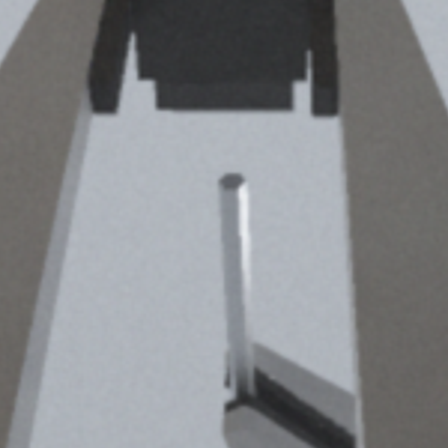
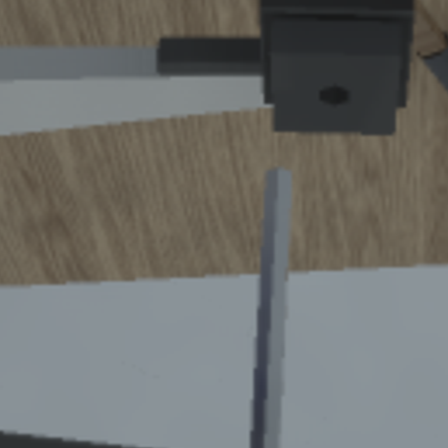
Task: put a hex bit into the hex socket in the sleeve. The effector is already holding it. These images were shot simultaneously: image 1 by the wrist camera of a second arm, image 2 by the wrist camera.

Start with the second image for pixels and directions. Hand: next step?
Move the hex bit 5.8 mm right. Then guide it straight in.
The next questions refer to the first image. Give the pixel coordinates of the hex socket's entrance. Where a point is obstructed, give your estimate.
(227, 72)
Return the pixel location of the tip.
(232, 179)
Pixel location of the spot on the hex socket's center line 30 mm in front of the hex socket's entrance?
(234, 256)
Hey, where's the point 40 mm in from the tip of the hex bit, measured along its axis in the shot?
(242, 389)
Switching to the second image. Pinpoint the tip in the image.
(279, 174)
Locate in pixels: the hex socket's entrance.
(334, 95)
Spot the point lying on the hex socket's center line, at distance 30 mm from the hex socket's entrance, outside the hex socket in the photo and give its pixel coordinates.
(327, 331)
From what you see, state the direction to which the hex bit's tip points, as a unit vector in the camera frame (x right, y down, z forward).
[0.03, -0.87, 0.50]
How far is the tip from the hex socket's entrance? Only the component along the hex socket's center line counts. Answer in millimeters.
11.3 mm
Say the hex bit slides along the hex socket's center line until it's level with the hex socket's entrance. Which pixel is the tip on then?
(283, 91)
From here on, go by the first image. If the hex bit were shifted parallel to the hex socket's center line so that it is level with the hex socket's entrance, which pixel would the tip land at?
(229, 104)
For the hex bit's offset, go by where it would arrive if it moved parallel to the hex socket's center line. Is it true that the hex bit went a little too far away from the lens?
No
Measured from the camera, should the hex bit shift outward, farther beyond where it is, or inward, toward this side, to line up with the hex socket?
Outward
